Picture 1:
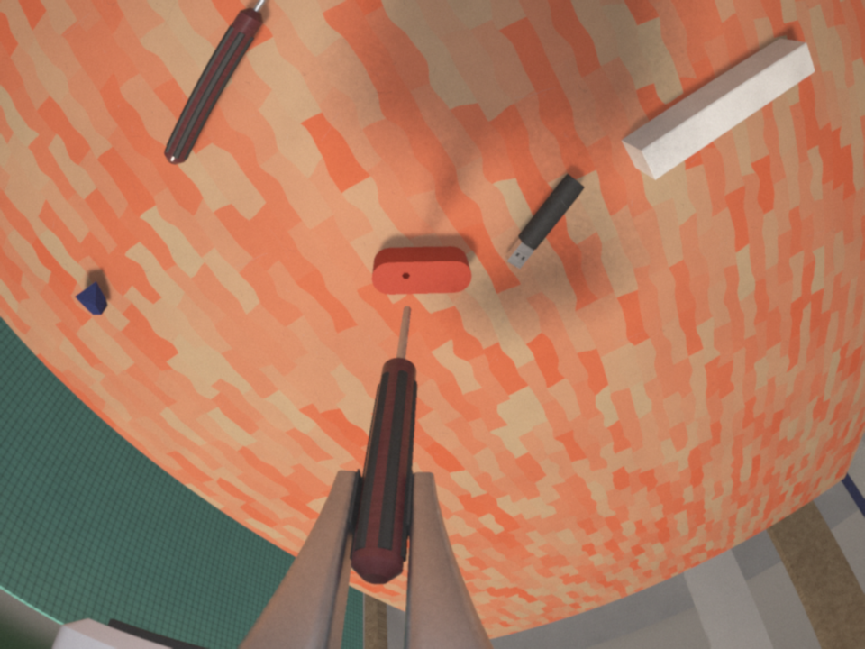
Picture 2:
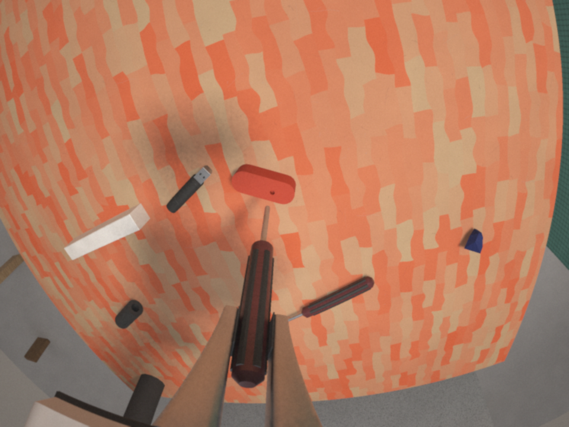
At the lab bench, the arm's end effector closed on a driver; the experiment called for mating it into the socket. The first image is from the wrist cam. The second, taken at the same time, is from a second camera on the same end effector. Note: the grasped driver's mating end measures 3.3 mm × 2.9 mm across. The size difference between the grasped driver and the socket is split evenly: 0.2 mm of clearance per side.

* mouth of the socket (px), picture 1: (406,275)
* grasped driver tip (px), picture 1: (407,308)
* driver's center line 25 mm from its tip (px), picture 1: (402,343)
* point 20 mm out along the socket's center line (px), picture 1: (406,298)
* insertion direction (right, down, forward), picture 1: [-0.08, -0.57, 0.82]
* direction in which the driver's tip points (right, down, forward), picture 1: [0.01, -0.53, 0.85]
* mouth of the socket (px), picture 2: (272,192)
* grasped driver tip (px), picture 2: (267,207)
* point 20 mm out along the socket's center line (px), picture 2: (268,205)
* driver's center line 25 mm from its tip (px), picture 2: (264,230)
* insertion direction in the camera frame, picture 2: [0.08, -0.47, 0.88]
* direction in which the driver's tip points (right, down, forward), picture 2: [0.01, -0.53, 0.85]
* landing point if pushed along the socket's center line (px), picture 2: (272,190)
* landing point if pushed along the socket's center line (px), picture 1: (406,278)
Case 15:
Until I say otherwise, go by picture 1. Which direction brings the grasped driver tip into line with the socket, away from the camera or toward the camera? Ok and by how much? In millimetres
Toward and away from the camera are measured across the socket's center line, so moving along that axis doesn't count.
1 mm toward
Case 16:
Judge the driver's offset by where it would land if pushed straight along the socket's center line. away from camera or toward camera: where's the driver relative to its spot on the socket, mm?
away from camera, 1 mm
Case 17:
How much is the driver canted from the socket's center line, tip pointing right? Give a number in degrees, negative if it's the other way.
5
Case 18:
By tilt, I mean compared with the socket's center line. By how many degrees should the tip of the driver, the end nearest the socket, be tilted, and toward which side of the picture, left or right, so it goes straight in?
5° to the left
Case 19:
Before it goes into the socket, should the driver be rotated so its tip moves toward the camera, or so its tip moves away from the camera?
It should be rotated so its tip moves toward the camera.
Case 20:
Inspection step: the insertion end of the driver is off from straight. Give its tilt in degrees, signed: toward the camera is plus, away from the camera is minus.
-3°
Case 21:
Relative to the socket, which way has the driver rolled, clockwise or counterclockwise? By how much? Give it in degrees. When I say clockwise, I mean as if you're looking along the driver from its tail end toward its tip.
Can't tell exactly from this view: probably between 26° clockwise and 11° counterclockwise. A closer look or another angle would help.
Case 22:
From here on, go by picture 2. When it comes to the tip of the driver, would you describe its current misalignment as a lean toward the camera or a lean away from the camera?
Toward
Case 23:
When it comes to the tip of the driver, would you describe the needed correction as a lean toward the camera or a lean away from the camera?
Away
